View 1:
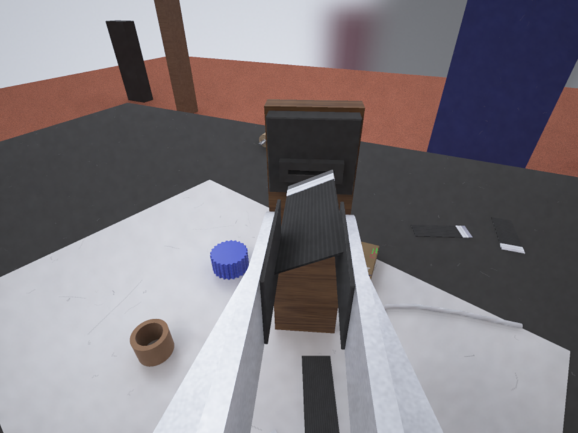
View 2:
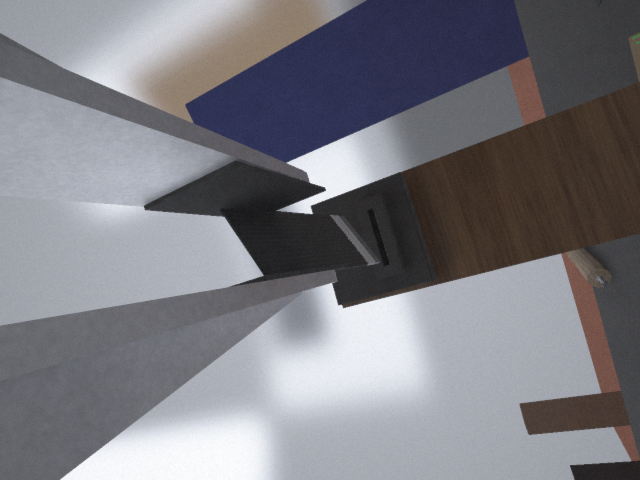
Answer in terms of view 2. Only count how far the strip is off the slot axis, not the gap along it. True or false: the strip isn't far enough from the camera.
False
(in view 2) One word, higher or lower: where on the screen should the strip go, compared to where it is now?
higher
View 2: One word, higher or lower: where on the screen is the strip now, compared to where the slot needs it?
lower
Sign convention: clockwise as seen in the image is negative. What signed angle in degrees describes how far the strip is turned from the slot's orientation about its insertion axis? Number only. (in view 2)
24
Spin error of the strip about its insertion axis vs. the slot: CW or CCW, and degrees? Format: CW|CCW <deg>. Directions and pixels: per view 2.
CCW 24
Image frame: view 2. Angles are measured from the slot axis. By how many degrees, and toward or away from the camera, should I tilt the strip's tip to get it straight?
6 degrees, away from the camera.
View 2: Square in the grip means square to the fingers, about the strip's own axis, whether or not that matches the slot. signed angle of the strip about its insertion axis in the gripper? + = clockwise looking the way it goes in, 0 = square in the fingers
-24°
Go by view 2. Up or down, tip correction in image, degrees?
Down 2°
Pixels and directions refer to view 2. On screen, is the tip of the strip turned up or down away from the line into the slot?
up
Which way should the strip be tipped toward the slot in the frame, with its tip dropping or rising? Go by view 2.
dropping
